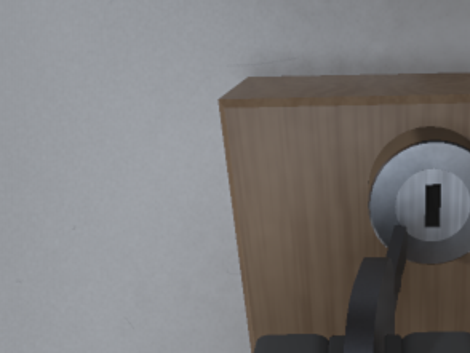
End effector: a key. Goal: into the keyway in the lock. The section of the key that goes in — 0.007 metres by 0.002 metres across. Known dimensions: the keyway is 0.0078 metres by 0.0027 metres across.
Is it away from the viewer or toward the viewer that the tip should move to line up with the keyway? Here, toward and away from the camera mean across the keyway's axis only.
toward
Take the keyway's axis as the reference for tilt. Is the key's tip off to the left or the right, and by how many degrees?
The right, 7°
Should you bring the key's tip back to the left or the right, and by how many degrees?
The left, 7°
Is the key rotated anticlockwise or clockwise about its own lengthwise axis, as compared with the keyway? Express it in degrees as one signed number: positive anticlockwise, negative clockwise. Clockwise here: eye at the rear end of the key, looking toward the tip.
0
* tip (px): (401,238)
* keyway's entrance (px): (432,206)
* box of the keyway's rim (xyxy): [424, 183, 441, 227]
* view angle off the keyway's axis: 19°
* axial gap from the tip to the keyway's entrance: 1.2 mm
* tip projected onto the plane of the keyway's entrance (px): (401,236)
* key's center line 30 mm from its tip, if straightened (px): (409,319)
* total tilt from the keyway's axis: 7°
